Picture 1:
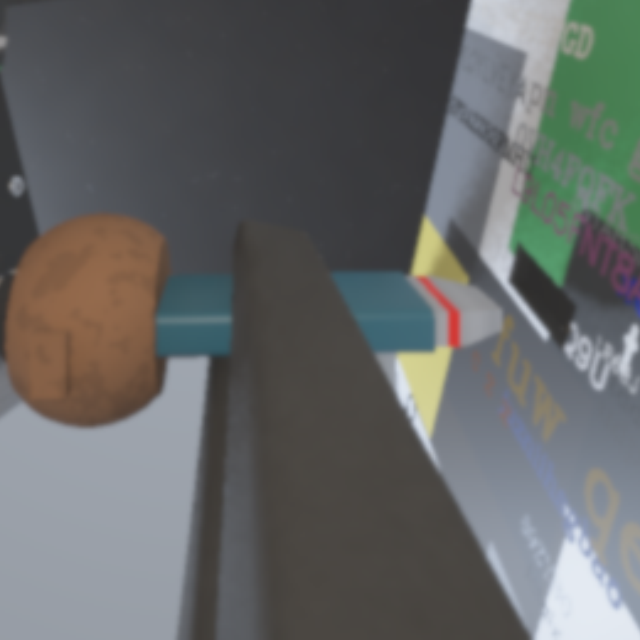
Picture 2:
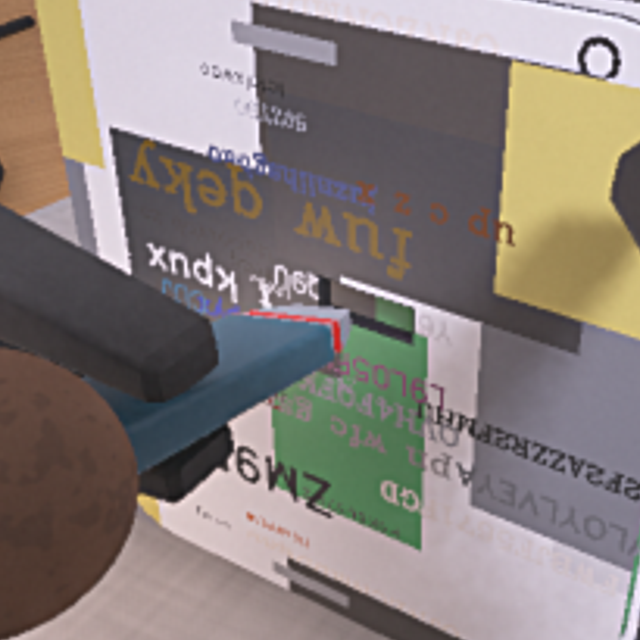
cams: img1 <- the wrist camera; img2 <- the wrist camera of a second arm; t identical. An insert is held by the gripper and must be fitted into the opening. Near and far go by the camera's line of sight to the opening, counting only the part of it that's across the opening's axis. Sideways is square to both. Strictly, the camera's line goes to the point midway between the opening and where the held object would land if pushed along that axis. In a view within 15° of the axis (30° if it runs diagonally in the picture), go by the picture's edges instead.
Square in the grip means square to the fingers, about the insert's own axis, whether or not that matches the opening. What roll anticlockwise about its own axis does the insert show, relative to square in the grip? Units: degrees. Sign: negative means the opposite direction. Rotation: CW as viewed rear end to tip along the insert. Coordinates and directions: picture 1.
12
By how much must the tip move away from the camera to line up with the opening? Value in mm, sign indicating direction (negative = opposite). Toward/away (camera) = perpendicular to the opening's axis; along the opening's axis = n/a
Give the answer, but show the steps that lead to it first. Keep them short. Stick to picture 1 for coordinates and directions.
Picture 1: tip at (488,307), opening at (538,292)
Picture 2: tip at (323,315), opening at (365,310)
Let g be the gap along the axis, d the offset away from picture 1's camera, and s the offset downward in picture 1
s ≈ 2.6 mm
In picture 1 it looks 5.7 mm out along the axis: 0.89 g + 0.46 d - 0.01 s = 5.7
In picture 2 it looks 4.7 mm out along the axis: 0.72 g - 0.66 d - 0.23 s = 4.7
Solving: g = 6.8 mm, d = -0.6 mm
Answer: 0.6
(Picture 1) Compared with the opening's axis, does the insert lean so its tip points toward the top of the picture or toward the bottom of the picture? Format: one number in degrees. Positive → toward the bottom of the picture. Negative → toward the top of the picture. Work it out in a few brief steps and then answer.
Tip at (488,307)
50 mm back along its center line: (87,313)
If it were straight, that would be at (88,254)
The difference has a component of 60.5 px toward the bottom of the picture
At about 8.54 px/mm, that's 60.5 / 8.54 = 7.1 mm
Its rear end leans asin(7.1 / 50) = 8° that way, so its tip points toward the top of the picture
Answer: -8
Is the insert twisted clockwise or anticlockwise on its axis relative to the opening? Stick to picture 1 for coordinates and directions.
anticlockwise
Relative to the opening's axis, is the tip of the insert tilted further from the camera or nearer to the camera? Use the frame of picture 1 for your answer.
nearer
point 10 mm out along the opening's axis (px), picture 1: (461,281)
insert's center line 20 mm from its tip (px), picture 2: (215,369)
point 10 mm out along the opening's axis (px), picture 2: (320,344)
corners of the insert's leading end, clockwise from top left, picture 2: (297,304), (349,309), (351,327), (299,321)
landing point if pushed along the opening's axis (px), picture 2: (354,294)
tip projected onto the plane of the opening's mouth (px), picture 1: (541,314)
